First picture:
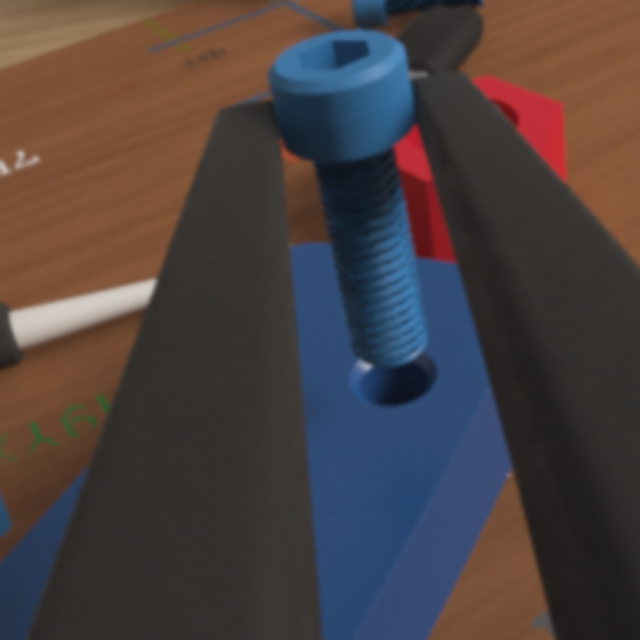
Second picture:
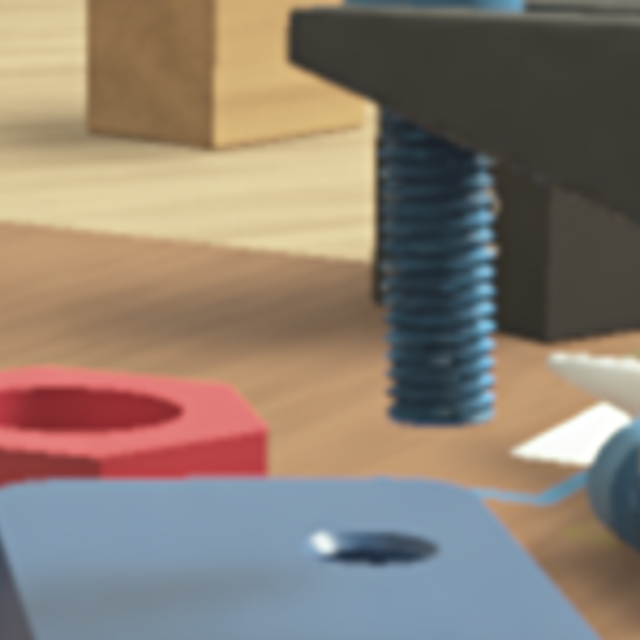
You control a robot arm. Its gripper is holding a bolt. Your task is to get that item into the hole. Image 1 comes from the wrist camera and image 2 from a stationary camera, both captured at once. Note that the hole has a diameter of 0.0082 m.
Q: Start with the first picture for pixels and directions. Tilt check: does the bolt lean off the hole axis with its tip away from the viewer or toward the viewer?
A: toward
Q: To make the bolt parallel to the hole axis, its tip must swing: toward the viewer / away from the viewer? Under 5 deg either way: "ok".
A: ok
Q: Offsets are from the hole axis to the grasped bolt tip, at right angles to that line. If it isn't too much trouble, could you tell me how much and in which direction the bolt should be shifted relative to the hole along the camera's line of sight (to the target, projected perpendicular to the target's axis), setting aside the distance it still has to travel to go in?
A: 7.4 mm away from the camera
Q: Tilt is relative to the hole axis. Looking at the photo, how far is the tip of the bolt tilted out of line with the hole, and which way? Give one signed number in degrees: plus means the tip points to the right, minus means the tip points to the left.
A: 2°
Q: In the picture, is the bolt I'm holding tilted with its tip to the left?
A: No
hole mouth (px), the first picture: (393, 375)
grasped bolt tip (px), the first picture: (390, 344)
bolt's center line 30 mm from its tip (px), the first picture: (339, 82)
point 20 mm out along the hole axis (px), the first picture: (372, 234)
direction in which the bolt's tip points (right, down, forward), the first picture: [0.22, 0.90, 0.37]
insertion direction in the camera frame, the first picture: [0.19, 0.90, 0.40]
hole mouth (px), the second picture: (370, 547)
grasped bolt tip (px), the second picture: (440, 417)
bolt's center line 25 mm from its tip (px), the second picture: (432, 59)
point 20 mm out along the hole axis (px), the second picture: (375, 274)
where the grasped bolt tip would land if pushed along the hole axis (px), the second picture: (436, 568)
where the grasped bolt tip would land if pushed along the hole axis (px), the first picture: (400, 419)
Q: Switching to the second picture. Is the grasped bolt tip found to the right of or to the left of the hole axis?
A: right
